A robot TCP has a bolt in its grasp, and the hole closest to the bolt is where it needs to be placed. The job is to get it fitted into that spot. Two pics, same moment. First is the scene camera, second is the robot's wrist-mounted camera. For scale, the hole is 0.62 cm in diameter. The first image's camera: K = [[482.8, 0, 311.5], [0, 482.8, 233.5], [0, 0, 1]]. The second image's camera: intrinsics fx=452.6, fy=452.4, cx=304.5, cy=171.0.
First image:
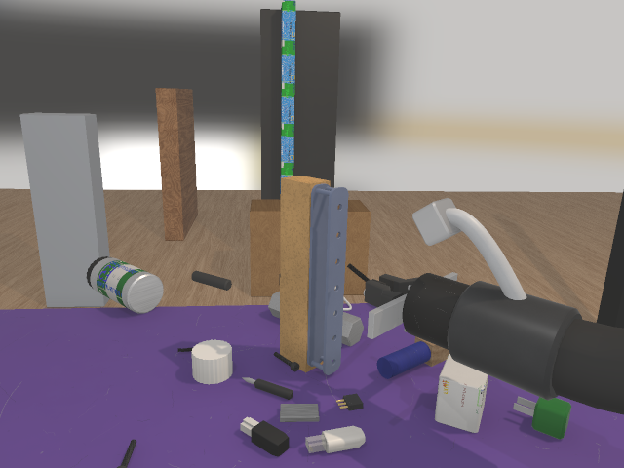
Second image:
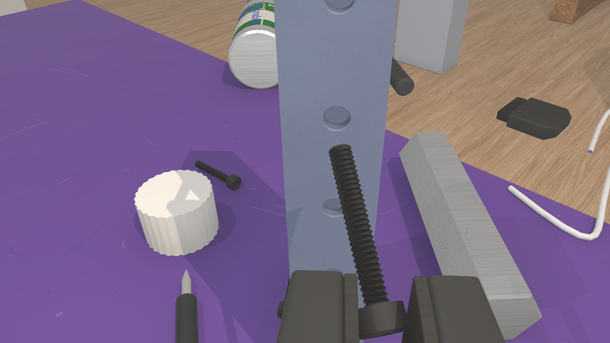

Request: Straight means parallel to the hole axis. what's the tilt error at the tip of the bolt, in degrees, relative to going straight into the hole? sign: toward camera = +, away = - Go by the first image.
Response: +26.0°

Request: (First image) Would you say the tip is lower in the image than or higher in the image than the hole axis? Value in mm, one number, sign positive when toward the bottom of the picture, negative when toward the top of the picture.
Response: -1

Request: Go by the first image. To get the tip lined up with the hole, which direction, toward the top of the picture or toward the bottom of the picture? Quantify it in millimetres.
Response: 1 mm down

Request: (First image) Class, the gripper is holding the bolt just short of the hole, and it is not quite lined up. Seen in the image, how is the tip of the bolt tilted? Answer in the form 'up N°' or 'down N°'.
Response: up 20.4°

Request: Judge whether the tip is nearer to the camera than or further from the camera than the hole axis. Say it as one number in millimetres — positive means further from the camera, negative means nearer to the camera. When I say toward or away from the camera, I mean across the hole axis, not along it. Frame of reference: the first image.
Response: +1
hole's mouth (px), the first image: (337, 262)
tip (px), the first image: (348, 265)
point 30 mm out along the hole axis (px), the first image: (361, 270)
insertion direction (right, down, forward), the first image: [-0.71, -0.21, 0.67]
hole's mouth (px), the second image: (336, 119)
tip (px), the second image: (339, 149)
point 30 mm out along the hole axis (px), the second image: (335, 201)
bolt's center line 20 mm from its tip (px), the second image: (361, 239)
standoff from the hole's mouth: 13 mm
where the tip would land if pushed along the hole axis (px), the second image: (339, 117)
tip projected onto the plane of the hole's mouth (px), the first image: (338, 261)
